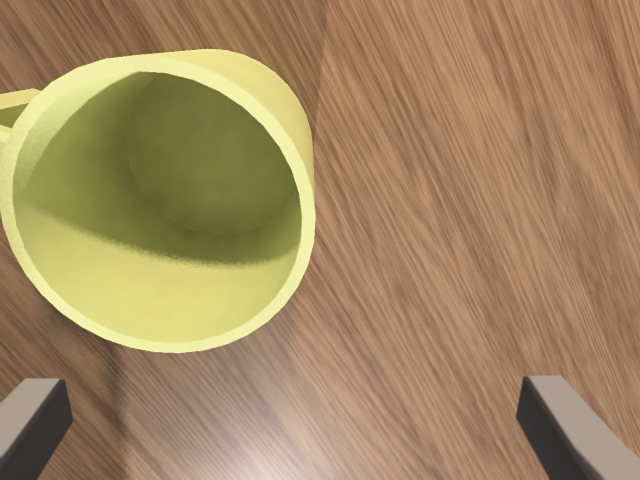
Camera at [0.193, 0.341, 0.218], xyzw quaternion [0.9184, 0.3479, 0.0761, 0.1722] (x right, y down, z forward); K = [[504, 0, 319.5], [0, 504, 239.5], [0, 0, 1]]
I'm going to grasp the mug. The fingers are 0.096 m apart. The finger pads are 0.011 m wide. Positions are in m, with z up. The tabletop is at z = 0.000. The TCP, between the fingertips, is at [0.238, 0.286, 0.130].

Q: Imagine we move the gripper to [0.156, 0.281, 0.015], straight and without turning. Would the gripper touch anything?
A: Yes.

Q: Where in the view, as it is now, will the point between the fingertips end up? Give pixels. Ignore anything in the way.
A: [135, 96]

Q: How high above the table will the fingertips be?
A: 0.015 m
